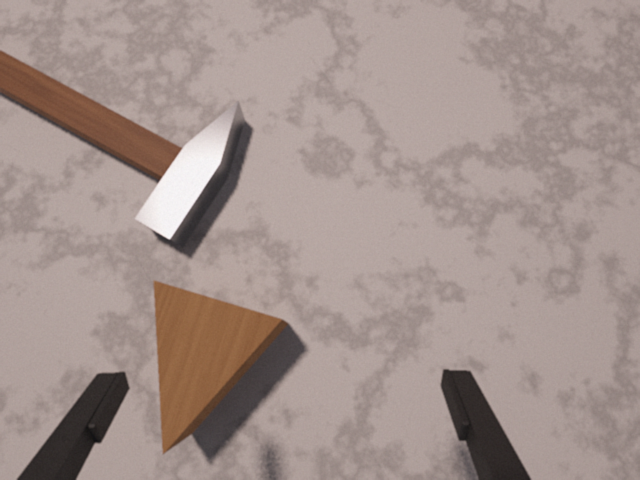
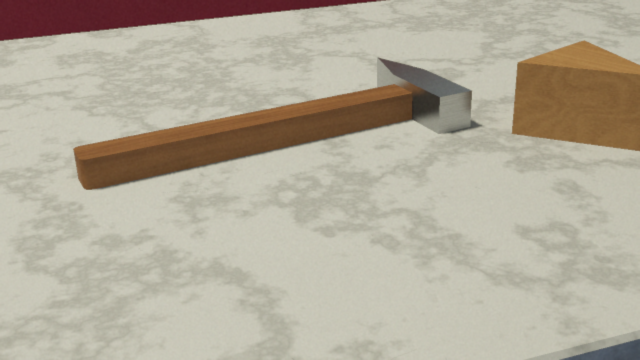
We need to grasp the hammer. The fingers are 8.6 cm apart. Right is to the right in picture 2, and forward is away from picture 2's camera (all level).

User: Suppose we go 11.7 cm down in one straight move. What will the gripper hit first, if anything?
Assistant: The triangular block
